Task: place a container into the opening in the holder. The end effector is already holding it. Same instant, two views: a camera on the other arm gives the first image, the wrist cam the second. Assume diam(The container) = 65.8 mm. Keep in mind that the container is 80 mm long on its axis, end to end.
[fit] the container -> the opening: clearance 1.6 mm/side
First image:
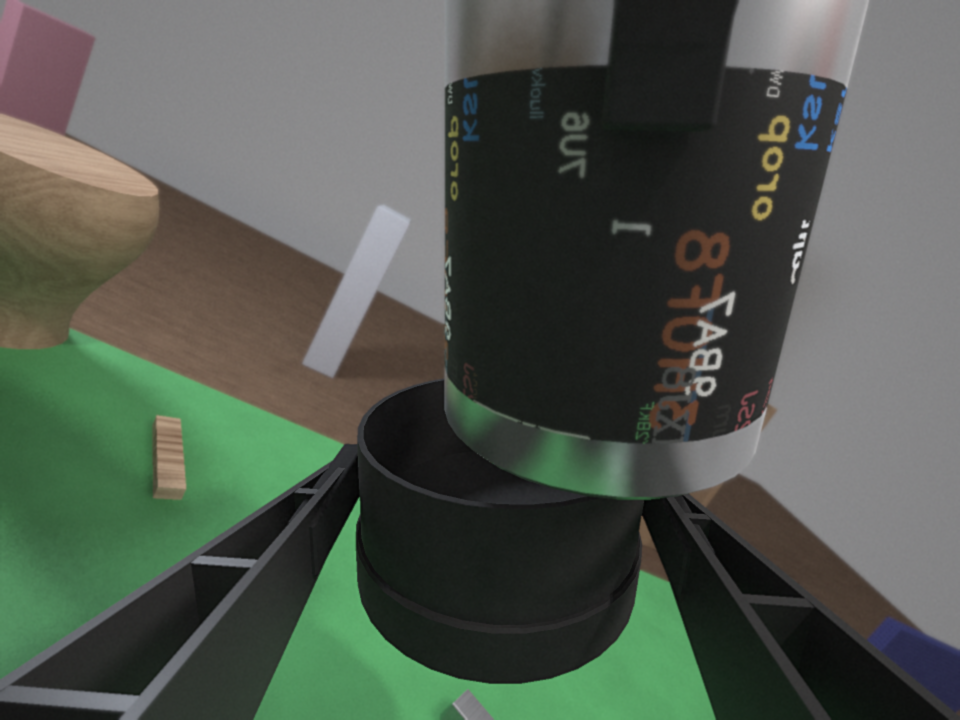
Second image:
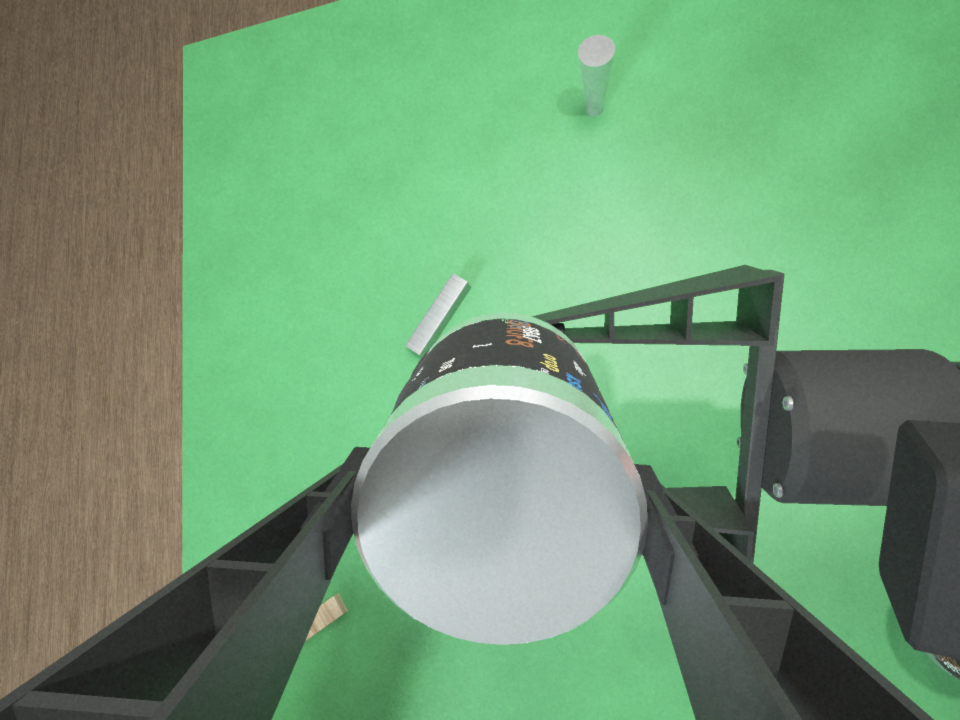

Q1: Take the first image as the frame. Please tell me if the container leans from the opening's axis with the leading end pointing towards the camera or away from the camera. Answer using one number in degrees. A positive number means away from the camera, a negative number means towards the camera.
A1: 3
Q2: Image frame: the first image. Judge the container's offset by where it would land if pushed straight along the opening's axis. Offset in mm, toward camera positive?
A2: 9.9 mm
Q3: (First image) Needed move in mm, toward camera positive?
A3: -9.9 mm
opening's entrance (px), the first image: (503, 424)
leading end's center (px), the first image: (591, 413)
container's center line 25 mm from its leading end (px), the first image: (604, 305)
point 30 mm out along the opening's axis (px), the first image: (509, 308)
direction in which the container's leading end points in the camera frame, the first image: [-0.03, 0.93, 0.36]
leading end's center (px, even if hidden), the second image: (504, 399)
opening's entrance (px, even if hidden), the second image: (478, 437)
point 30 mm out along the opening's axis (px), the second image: (468, 474)
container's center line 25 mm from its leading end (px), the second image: (502, 427)
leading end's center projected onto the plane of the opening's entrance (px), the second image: (505, 390)
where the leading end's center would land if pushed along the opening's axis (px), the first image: (587, 451)
